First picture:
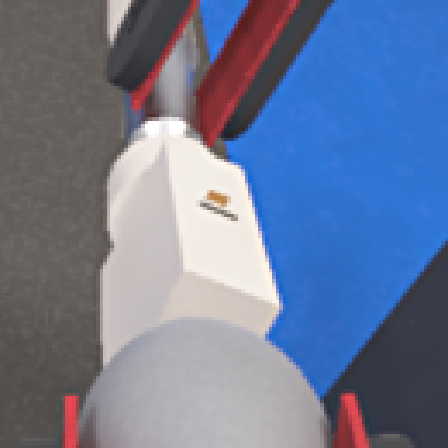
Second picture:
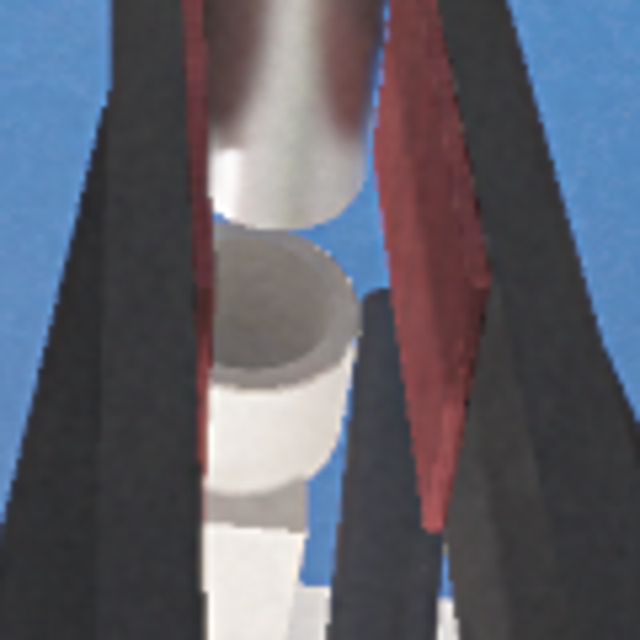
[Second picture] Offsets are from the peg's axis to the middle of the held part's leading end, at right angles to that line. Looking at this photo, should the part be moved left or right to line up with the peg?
It should be moved right.
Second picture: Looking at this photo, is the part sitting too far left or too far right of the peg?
It's sitting too far left.
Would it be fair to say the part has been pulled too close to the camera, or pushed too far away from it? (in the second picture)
pulled
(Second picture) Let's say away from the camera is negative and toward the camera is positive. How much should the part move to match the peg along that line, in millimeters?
-2 mm
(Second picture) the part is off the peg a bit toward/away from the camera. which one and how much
toward, 2 mm
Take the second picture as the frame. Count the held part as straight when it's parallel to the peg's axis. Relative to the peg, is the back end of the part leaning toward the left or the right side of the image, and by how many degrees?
Toward the left side, 2.4 degrees
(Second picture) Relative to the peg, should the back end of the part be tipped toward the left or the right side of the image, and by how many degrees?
Toward the right side, 2.4 degrees
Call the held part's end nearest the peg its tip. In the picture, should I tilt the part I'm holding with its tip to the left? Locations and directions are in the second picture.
Yes
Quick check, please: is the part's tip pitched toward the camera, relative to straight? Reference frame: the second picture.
No
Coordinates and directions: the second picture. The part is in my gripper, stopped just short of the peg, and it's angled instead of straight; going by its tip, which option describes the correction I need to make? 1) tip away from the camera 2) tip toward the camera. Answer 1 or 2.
2
